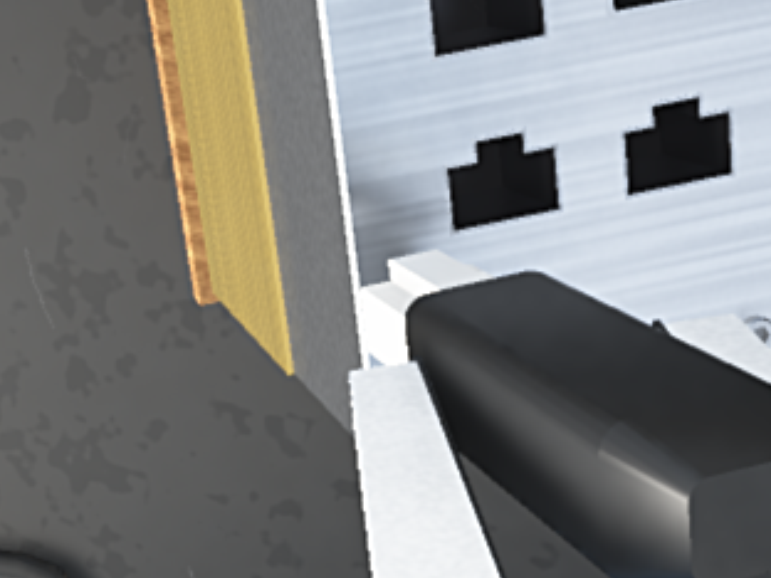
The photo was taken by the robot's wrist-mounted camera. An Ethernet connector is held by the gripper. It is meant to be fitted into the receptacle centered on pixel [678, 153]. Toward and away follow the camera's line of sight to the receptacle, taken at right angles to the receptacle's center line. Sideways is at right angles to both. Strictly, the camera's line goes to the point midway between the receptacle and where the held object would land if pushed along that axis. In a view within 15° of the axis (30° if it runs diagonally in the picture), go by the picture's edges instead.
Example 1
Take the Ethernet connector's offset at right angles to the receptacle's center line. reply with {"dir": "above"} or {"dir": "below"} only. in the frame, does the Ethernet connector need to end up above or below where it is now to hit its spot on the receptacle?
{"dir": "above"}
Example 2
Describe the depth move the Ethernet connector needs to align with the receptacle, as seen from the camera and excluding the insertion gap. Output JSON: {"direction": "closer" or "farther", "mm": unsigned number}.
{"direction": "farther", "mm": 23}
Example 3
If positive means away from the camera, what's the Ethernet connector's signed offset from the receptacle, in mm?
-23 mm
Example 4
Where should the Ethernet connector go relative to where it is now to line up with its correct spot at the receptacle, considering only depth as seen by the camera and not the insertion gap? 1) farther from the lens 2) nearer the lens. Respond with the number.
1
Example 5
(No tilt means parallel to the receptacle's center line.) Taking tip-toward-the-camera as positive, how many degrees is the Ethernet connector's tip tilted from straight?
2.1 degrees
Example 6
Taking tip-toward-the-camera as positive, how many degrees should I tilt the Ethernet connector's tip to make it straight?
-2.1 degrees
